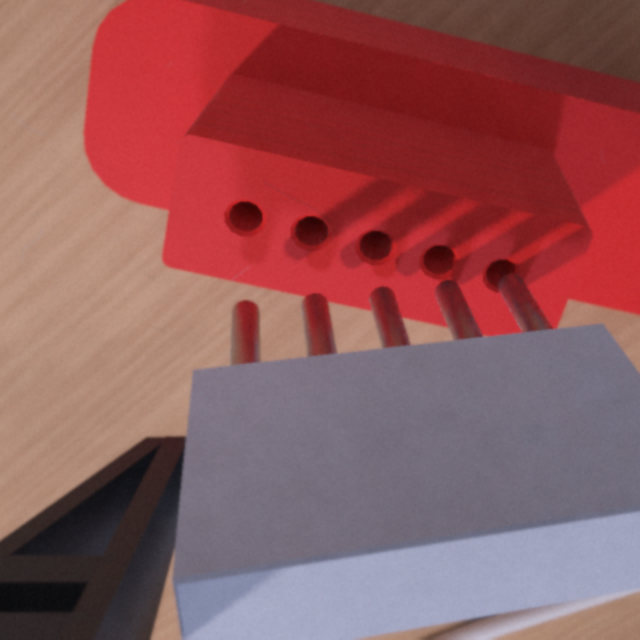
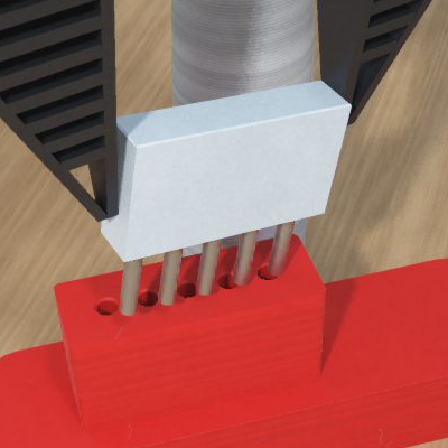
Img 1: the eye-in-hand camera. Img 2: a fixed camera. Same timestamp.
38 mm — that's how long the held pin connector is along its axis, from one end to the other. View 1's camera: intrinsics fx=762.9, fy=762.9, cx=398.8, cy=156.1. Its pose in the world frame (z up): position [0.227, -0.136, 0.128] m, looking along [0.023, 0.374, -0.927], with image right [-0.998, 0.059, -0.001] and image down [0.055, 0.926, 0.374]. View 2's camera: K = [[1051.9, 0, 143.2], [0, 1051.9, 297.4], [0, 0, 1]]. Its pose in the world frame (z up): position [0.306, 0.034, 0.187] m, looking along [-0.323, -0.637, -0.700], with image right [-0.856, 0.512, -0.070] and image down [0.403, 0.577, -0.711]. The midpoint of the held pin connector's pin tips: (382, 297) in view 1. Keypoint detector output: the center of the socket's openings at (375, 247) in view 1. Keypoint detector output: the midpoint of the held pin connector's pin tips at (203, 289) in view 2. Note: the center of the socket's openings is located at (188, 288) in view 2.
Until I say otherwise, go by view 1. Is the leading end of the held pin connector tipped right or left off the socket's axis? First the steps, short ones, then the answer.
Leading end at (382, 297)
30 mm back along its center line: (440, 493)
If it were straight, that would be at (374, 495)
The difference has a component of 66.0 px right
At about 12.01 px/mm, that's 66.0 / 12.01 = 5.5 mm
Its back end leans asin(5.5 / 30) = 11° that way, so its leading end points left
Answer: Left

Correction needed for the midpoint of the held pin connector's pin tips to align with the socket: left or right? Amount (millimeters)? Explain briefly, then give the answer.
Leading end at (382, 297), socket at (375, 247)
Gap along the axis ≈ 3.4 mm
Pushed straight in, it lands at (382, 282)
Its miss has a component of 8.4 px right
Scale that way ≈ 8.19 px/mm
Offset = 8.4 / 8.19 = 1.0 mm
Answer: 1.0 mm left

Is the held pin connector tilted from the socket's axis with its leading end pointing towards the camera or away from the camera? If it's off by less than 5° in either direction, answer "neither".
neither

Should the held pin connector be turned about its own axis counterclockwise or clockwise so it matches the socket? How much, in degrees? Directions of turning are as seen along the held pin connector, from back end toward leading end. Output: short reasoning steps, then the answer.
Across its leading end, its midline runs from (232, 312) to (522, 283)
Matched to the socket, that would run from (234, 280) to (516, 313)
So it's rolled about 14° counterclockwise
Answer: 14° clockwise

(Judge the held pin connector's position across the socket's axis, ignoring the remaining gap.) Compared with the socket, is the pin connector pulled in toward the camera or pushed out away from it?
Pushed out

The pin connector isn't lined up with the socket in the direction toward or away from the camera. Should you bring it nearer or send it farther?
Nearer
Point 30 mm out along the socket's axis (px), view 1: (365, 419)
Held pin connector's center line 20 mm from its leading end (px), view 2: (219, 202)
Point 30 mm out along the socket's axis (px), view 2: (181, 163)
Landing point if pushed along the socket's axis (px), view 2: (204, 302)
